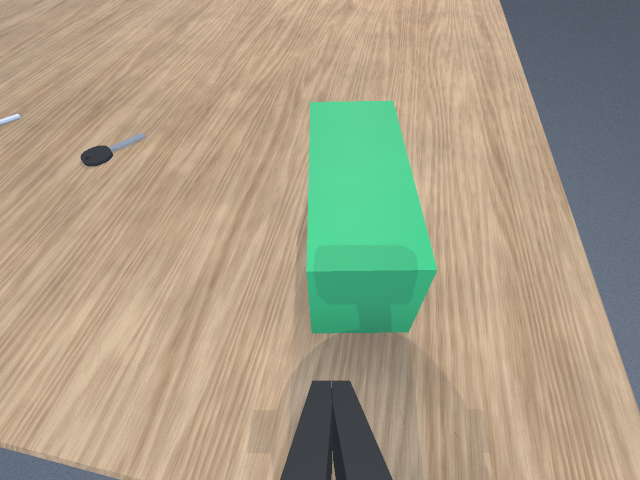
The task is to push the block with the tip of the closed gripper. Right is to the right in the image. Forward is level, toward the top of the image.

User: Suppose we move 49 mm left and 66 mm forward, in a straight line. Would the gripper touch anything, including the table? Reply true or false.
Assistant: false

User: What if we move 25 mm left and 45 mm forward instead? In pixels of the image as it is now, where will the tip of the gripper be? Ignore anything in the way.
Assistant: (275, 297)

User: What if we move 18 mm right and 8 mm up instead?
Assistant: (382, 399)

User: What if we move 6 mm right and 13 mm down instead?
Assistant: (345, 413)
